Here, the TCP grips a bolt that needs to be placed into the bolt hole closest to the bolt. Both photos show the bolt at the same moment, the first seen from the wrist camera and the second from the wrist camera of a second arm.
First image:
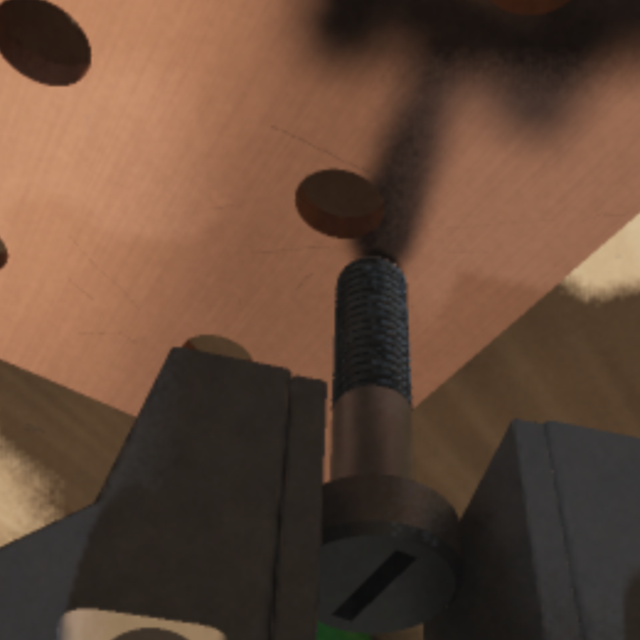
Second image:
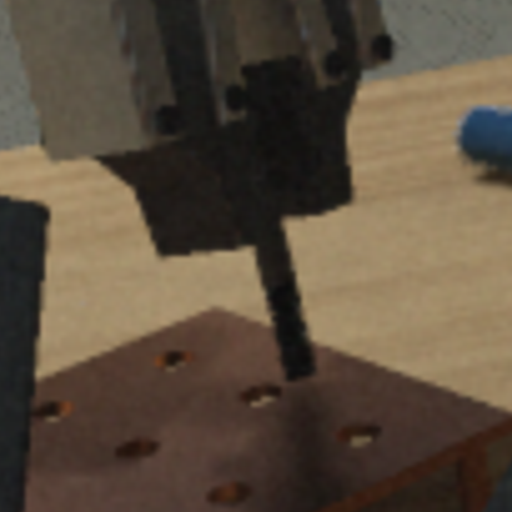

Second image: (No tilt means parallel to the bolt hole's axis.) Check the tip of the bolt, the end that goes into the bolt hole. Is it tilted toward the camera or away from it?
Toward the camera
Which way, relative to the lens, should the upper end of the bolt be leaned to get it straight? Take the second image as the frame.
Toward the lens
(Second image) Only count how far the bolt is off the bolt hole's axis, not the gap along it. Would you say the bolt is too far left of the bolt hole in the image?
No
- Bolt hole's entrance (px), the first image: (339, 205)
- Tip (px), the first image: (371, 283)
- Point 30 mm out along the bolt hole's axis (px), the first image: (265, 528)
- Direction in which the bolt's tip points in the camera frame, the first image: [0.00, -0.70, 0.72]
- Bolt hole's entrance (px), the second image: (260, 394)
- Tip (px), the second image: (301, 375)
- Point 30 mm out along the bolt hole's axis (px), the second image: (233, 221)
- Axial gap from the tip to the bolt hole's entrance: 2 mm
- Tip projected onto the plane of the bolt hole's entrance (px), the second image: (303, 387)
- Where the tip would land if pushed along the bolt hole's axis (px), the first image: (374, 265)
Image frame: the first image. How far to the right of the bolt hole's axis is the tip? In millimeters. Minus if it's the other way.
4
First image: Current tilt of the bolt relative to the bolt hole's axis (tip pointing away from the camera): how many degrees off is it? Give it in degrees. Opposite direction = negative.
10
